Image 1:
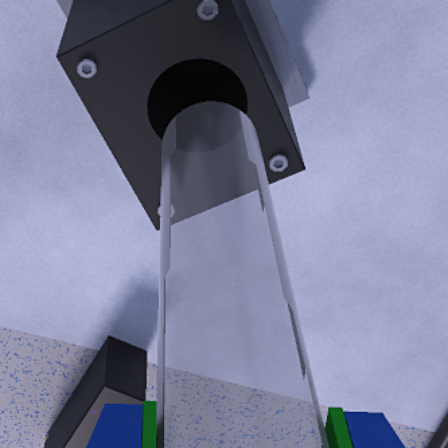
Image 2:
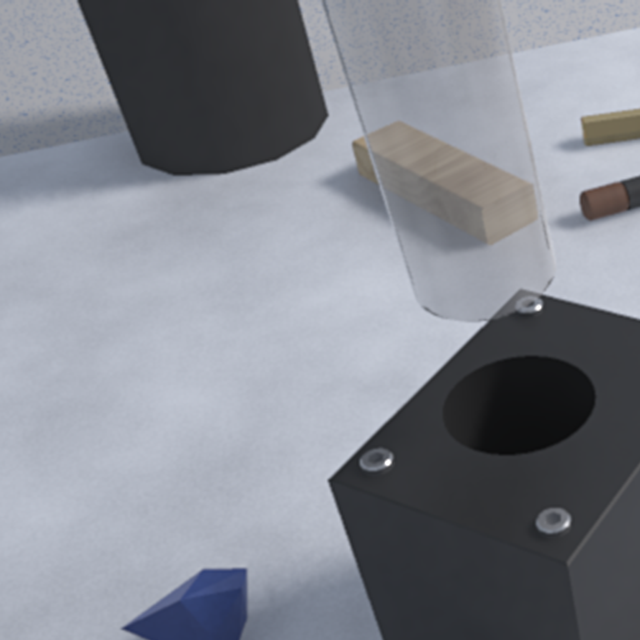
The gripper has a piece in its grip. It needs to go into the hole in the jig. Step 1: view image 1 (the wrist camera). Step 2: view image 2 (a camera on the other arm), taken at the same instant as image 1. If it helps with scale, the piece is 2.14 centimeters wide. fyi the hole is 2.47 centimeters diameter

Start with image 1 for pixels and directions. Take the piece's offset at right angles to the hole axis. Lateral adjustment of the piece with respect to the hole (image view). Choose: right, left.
Left

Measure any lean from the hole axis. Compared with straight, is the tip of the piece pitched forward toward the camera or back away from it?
The tip is pitched back away from the camera.

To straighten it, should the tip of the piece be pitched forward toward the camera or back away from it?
The tip should be pitched forward toward the camera.

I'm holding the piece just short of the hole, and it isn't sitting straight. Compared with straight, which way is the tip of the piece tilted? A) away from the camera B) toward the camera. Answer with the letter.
A
